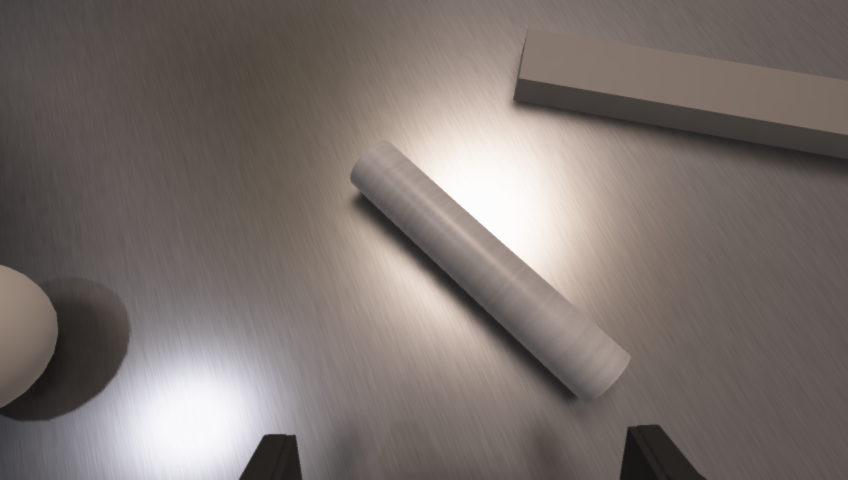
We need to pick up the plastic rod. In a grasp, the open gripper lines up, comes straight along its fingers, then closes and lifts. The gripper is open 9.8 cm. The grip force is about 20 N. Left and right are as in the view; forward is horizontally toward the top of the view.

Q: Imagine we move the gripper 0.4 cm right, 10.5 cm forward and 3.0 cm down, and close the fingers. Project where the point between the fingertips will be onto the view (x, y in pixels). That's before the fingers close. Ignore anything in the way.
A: (459, 188)

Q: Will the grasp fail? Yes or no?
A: Yes

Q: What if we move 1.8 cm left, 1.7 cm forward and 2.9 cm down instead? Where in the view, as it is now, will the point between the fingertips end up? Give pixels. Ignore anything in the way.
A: (408, 399)

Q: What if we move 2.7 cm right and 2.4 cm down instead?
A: (534, 449)

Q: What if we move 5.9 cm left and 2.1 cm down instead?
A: (287, 450)
